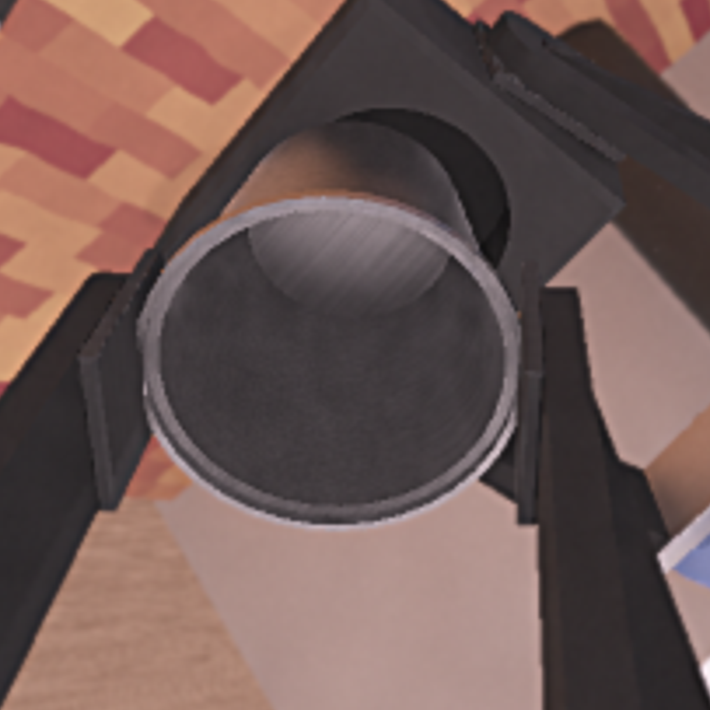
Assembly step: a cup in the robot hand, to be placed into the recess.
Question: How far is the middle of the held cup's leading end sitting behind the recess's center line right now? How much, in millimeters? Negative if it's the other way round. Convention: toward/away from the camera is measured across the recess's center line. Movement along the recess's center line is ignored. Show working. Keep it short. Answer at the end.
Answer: Leading end at (352, 224), recess at (393, 219)
Gap along the axis ≈ 1.2 mm
Pushed straight in, it lands at (353, 221)
Its miss has a component of 11.4 px away from the viewer
Scale that way ≈ 5.79 px/mm
Offset = 11.4 / 5.79 = 2.0 mm
So: 2.0
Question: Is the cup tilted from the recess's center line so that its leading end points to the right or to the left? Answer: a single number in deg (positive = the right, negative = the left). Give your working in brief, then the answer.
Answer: Leading end at (352, 224)
30 mm back along its center line: (340, 317)
If it were straight, that would be at (326, 317)
The difference has a component of 13.8 px to the right
At about 7.57 px/mm, that's 13.8 / 7.57 = 1.8 mm
Its tail end leans asin(1.8 / 30) = 3° that way, so its leading end points to the left
So: -3
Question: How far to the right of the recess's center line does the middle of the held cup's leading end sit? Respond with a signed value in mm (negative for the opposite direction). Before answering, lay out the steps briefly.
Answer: Leading end at (352, 224), recess at (393, 219)
Gap along the axis ≈ 1.2 mm
Pushed straight in, it lands at (353, 221)
Its miss has a component of 38.8 px to the left
Scale that way ≈ 6.42 px/mm
Offset = 38.8 / 6.42 = 6.0 mm
So: -6.0
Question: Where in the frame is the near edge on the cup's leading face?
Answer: (375, 124)
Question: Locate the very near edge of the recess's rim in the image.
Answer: (420, 111)
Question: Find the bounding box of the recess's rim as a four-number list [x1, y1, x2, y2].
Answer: [276, 108, 510, 321]
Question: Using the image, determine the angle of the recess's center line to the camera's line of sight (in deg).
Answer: 25°
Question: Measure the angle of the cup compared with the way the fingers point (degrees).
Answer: 4°
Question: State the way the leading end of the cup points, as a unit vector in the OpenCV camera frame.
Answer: [-0.05, -0.44, 0.90]
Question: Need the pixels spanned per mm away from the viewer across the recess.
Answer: 5.8
